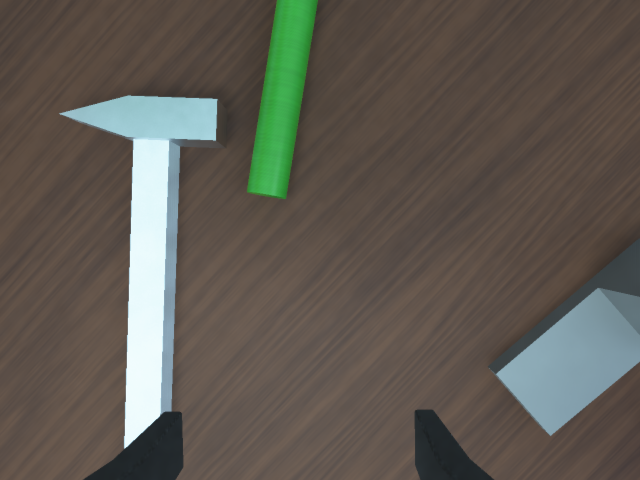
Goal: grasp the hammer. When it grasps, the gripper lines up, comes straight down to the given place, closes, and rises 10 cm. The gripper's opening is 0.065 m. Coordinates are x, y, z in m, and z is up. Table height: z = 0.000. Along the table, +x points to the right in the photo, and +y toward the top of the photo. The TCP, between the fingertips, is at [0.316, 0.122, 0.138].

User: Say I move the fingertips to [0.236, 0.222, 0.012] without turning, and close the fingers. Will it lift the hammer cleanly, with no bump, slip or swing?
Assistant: Yes

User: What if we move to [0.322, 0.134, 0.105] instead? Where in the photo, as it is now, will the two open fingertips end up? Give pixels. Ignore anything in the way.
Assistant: [234, 358] and [413, 356]

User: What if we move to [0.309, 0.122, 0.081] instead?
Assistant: [216, 369] and [370, 367]

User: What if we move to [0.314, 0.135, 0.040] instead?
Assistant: [248, 317] and [372, 316]
